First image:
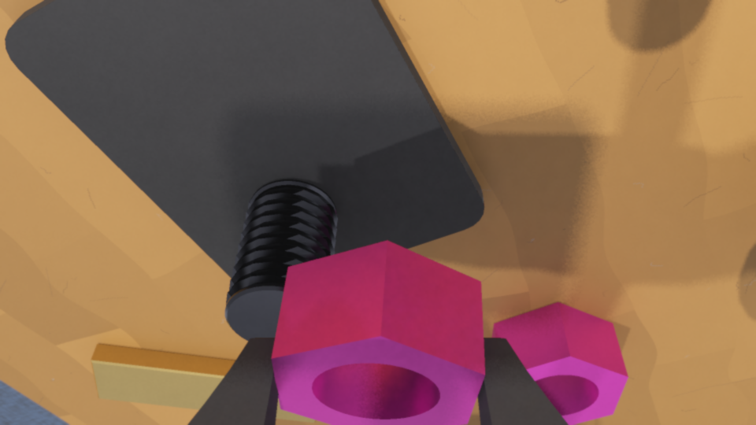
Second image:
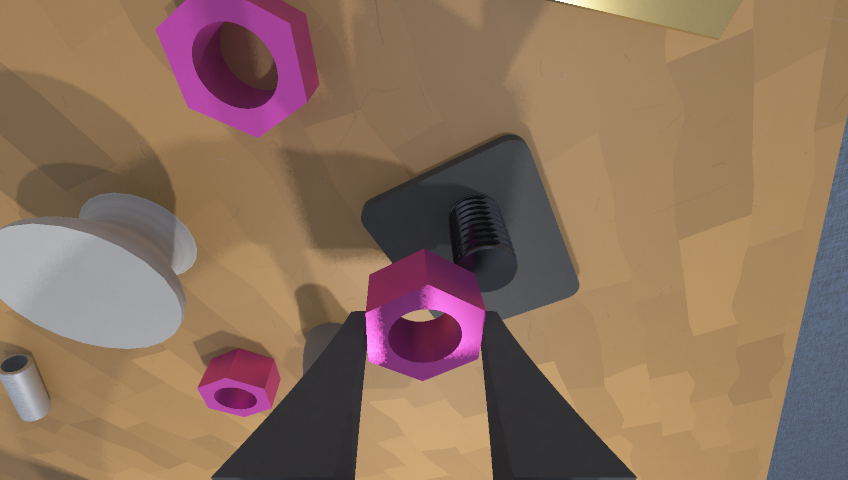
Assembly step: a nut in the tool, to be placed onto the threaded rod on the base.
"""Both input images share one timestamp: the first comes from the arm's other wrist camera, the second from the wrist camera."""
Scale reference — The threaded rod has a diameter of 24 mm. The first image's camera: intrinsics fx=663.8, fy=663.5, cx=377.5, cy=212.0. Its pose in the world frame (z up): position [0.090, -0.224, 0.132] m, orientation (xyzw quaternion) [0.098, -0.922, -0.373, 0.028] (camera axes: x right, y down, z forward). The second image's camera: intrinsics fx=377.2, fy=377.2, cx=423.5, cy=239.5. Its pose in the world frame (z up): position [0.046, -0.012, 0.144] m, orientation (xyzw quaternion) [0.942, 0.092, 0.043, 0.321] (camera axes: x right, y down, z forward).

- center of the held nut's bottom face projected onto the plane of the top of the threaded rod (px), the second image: (421, 292)
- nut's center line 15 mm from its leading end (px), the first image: (377, 367)
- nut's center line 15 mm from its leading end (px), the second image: (424, 325)
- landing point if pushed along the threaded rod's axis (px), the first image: (382, 293)
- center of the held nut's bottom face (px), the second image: (421, 297)

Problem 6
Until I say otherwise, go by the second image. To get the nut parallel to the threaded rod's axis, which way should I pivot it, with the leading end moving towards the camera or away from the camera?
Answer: towards
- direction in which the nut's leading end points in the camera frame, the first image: [0.06, -0.77, 0.64]

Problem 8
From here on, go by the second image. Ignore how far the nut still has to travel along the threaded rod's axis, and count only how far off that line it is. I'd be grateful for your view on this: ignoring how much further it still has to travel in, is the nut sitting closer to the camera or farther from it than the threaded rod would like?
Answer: farther

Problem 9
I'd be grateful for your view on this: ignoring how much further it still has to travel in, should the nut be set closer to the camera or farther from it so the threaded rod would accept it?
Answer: closer
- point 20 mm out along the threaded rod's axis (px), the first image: (262, 400)
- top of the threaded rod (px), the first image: (275, 320)
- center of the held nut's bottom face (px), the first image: (382, 302)
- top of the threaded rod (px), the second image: (486, 271)
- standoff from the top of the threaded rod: 2.6 mm
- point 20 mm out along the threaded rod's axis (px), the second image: (496, 313)
